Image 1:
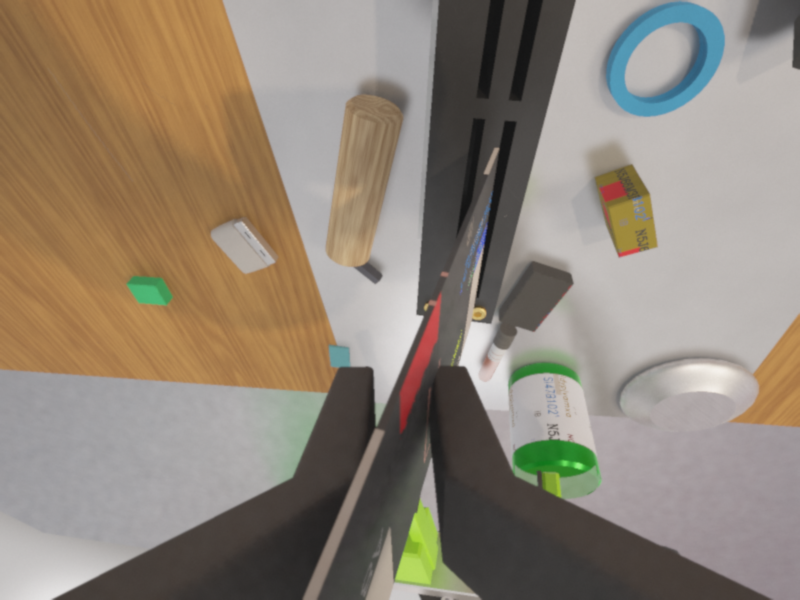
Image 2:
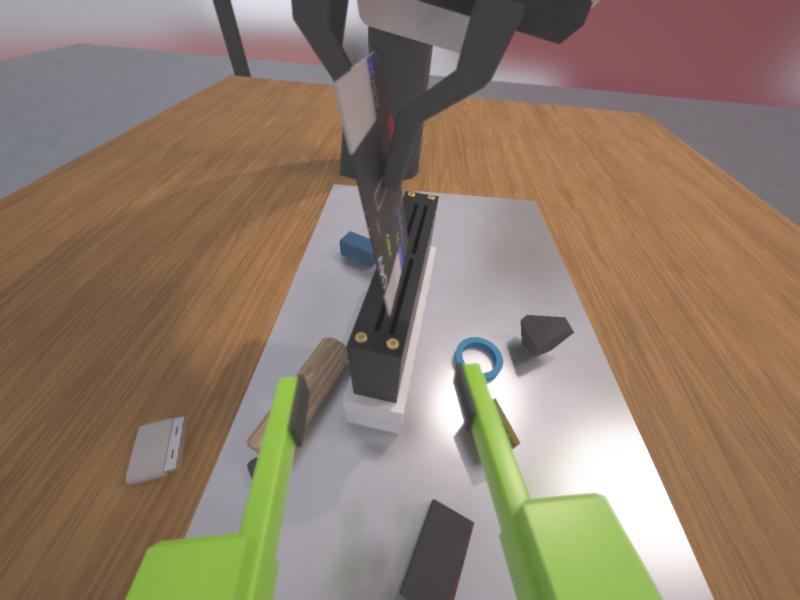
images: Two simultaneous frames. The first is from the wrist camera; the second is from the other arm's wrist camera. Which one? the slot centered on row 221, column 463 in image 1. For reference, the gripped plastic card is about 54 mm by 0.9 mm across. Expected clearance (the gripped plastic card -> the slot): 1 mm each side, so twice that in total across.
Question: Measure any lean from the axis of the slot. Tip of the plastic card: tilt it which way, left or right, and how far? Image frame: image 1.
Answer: 11° to the left

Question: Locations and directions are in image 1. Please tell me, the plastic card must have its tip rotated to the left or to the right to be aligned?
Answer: To the left.

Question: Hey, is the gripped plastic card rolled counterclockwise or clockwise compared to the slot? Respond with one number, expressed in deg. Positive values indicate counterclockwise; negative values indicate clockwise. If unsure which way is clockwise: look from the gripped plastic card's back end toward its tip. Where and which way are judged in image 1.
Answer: +2

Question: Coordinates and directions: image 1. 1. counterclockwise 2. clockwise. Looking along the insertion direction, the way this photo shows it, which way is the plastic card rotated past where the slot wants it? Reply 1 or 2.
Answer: 1

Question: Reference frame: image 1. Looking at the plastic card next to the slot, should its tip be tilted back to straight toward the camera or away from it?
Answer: Its tip should be tilted back toward the camera.

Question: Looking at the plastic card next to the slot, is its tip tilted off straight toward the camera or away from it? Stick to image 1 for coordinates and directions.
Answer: Its tip is tilted off away from the camera.

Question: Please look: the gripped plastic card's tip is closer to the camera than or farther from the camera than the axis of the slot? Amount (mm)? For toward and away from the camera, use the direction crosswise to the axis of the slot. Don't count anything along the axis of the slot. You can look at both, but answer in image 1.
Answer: 1.0 mm farther

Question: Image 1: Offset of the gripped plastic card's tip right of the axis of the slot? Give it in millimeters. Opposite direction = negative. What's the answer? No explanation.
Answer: +4.8
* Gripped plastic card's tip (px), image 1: (480, 251)
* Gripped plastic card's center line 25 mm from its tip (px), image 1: (459, 317)
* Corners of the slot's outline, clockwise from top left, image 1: (473, 118), (485, 119), (456, 295), (447, 294)
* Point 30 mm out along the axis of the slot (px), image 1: (459, 294)
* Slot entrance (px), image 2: (389, 289)
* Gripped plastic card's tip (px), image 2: (399, 275)
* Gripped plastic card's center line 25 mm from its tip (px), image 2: (392, 233)
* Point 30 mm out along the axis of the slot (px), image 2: (391, 245)
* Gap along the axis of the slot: 12.5 mm
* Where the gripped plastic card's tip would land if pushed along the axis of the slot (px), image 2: (398, 291)
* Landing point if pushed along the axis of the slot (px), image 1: (480, 224)
